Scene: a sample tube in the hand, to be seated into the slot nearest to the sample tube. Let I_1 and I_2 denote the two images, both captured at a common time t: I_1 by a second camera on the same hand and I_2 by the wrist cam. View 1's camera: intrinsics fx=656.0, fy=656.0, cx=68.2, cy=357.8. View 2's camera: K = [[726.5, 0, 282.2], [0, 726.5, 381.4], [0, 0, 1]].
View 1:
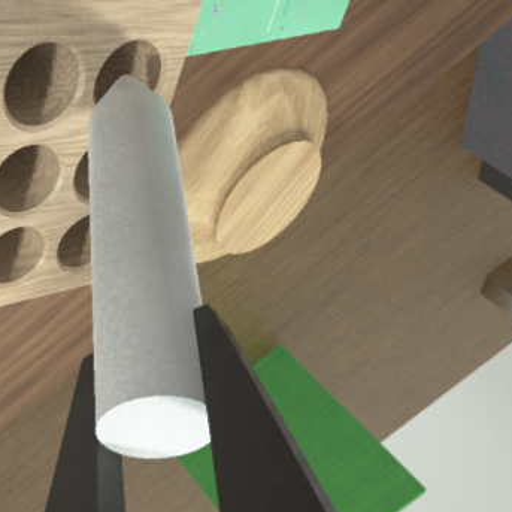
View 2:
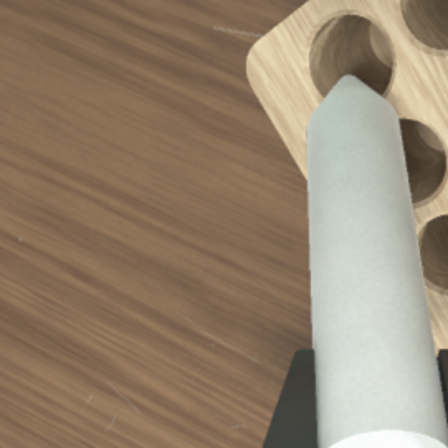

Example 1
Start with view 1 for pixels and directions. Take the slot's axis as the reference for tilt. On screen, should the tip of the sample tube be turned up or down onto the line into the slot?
down
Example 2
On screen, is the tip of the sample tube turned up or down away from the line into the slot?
up
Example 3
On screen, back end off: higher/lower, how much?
Lower, 22°
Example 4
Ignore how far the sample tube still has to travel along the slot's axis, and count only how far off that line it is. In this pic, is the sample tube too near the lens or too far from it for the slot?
Too near
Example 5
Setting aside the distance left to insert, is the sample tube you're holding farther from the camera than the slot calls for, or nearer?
Nearer
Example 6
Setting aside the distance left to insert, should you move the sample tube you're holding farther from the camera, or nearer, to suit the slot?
Farther
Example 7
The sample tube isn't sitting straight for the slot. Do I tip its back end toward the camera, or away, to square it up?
Away
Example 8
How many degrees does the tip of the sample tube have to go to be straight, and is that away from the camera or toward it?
22°, toward the camera
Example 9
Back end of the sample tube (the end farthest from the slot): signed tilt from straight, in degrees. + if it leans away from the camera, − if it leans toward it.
-22°
